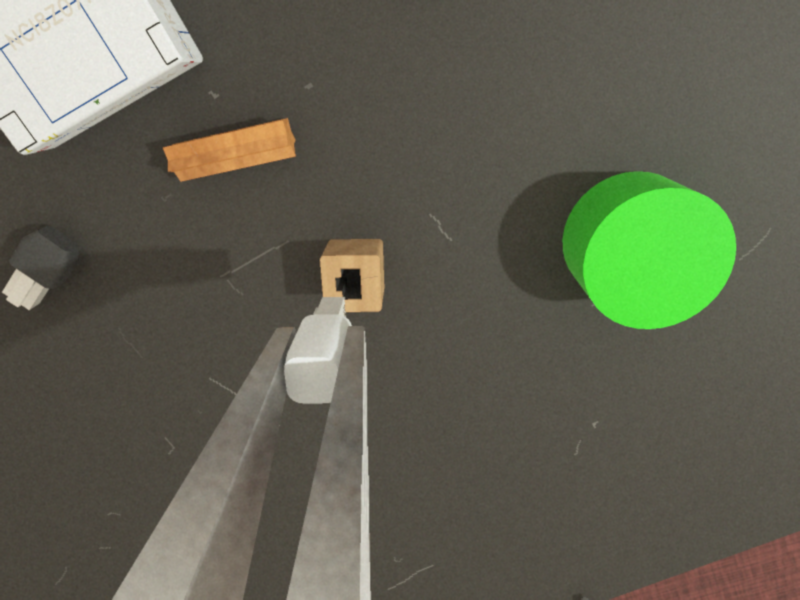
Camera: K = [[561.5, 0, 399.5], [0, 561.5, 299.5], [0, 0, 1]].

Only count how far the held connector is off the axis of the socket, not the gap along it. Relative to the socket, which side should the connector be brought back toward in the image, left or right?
Right
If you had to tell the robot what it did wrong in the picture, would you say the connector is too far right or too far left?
I'd say it's too far left.
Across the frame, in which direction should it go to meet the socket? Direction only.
right
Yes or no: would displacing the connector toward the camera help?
No
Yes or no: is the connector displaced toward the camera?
Yes
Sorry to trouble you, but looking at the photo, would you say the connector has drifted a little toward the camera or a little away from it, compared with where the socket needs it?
toward
